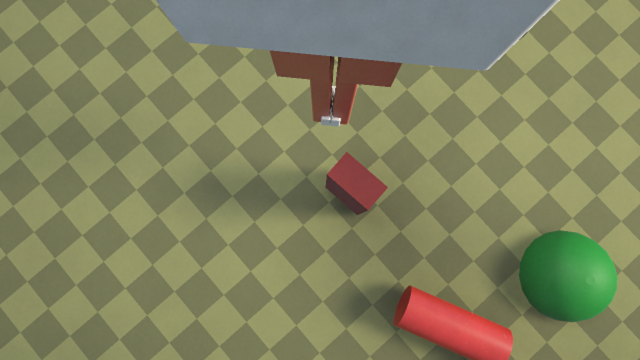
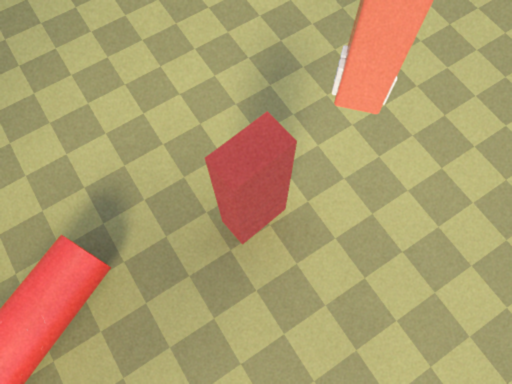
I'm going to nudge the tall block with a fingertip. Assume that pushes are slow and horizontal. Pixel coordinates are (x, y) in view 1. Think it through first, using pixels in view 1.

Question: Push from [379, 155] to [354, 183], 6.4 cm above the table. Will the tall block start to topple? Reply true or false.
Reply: Center of mass: [352, 187]
The push is 6.4 cm up, and the edge of the base is 0.9 cm past the center of mass.
Tipping takes table friction over about 0.1, and most tables have more.
Answer: true
